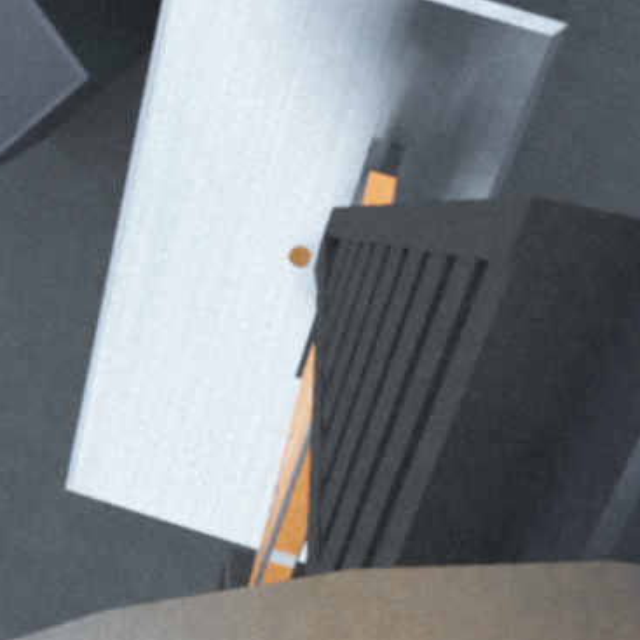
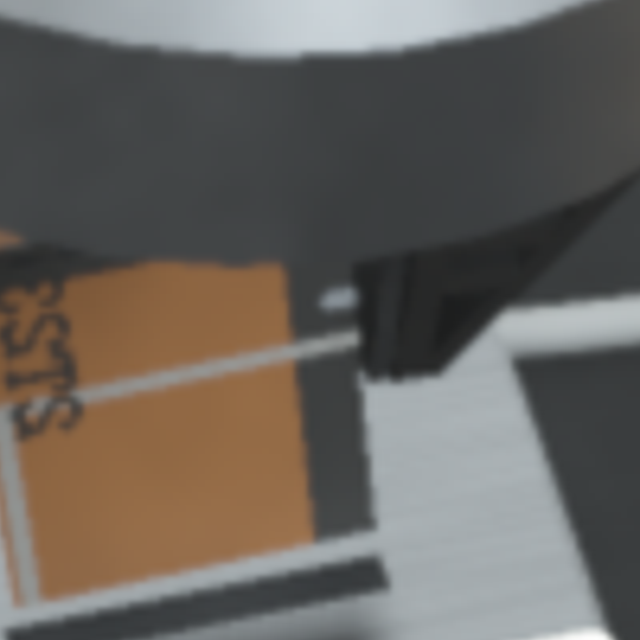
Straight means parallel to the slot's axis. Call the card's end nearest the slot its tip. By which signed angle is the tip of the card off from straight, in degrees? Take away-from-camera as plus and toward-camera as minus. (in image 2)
+2°
